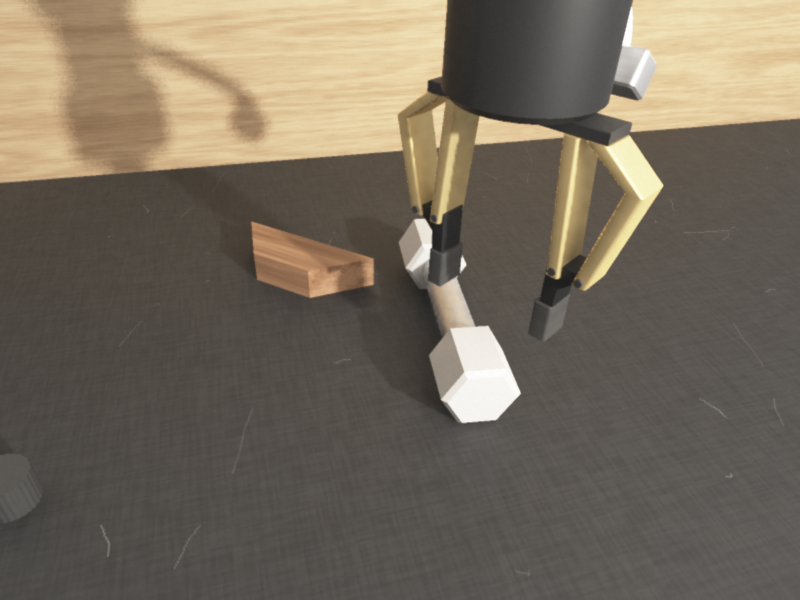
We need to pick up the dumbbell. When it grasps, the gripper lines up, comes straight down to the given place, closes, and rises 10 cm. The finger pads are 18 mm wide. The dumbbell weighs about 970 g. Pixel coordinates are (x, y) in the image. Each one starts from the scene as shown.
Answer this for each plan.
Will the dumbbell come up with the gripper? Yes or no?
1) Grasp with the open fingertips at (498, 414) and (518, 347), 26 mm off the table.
No
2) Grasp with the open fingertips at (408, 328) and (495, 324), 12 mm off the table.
Yes
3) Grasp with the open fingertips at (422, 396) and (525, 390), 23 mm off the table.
No
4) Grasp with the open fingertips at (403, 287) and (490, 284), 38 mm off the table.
No
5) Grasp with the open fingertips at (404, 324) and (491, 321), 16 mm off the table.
Yes
